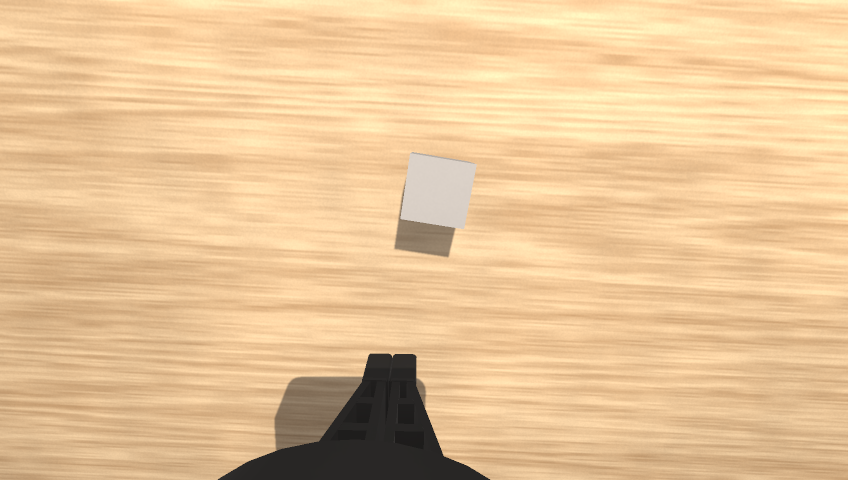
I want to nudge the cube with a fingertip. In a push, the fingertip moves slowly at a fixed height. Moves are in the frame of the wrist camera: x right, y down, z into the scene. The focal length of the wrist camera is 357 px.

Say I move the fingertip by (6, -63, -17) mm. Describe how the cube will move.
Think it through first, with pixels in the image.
The push goes from (392, 376) to (407, 202).
In the image, it goes mostly up.
The center of mass is at (436, 188).
The push's line passes left of the center of mass.
Pushing up, left of the center of mass, turns it clockwise.
Answer: It slides, and turns clockwise by about 25° (seen from above).
